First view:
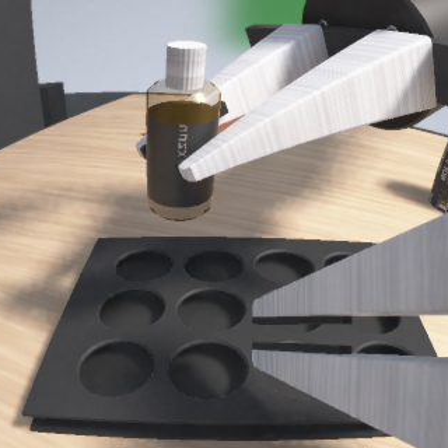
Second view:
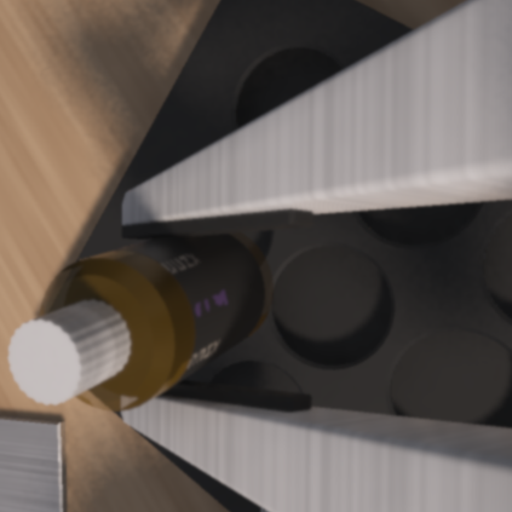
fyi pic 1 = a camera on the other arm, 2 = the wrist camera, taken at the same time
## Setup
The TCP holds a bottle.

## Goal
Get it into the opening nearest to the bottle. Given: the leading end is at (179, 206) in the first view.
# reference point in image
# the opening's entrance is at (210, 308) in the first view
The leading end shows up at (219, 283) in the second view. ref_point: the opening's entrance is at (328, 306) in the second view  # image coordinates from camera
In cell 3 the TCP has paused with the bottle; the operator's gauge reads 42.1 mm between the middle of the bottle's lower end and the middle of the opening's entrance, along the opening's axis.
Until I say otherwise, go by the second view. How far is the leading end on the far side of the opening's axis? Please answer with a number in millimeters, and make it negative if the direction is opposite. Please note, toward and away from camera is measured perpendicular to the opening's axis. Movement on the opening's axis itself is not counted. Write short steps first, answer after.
The second view: leading end at (219, 283), opening at (328, 306)
The first view: leading end at (179, 206), opening at (210, 308)
Let g be the gap along the axis, d the offset away from the second view's camera, and s the offset downward in the second view
s ≈ -7.3 mm
In the second view it looks 17.1 mm out along the axis: 0.27 g + 0.96 d + 0.07 s = 17.1
In the first view it looks 33.7 mm out along the axis: 0.78 g - 0.4 d - 0.48 s = 33.7
Solving: g = 42.1 mm, d = 6.5 mm
Final answer: 6.5
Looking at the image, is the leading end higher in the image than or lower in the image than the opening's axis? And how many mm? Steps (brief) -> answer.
Leading end at (219, 283), opening at (328, 306)
Gap along the axis ≈ 42.1 mm
Pushed straight in, it lands at (293, 277)
Its miss has a component of 33.8 px toward the top of the picture
Scale that way ≈ 4.61 px/mm
Offset = 33.8 / 4.61 = 7.3 mm
Final answer: Higher, 7.3 mm
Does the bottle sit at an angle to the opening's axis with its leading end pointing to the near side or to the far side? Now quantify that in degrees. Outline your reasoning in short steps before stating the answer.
If it were straight, the bottle would be seen about 22° from end-on
It's seen about 25° from end-on
Its rear end leans 25 - 22 = 3° to the far side, so its leading end points to the near side
Final answer: Near side, 3°
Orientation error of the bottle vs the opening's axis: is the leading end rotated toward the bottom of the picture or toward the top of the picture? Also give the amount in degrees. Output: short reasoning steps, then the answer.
Leading end at (219, 283)
50 mm back along its center line: (60, 355)
If it were straight, that would be at (60, 296)
The difference has a component of 57.5 px toward the bottom of the picture
At about 8.2 px/mm, that's 57.5 / 8.2 = 7.0 mm
Its rear end leans asin(7.0 / 50) = 8° that way, so its leading end points toward the top of the picture
Final answer: Up, 8°
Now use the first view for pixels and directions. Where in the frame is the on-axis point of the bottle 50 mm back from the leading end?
(185, 57)
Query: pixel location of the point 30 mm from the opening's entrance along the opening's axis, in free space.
(209, 239)
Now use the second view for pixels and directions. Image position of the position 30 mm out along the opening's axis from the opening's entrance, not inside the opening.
(284, 315)
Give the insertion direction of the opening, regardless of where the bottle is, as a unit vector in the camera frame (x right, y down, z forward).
[0.50, -0.05, 0.86]
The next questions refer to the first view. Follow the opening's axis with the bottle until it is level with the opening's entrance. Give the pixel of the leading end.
(185, 306)
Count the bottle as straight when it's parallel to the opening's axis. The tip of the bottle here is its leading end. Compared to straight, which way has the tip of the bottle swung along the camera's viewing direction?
Away from the camera
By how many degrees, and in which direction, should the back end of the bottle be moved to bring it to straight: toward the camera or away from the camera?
8°, away from the camera
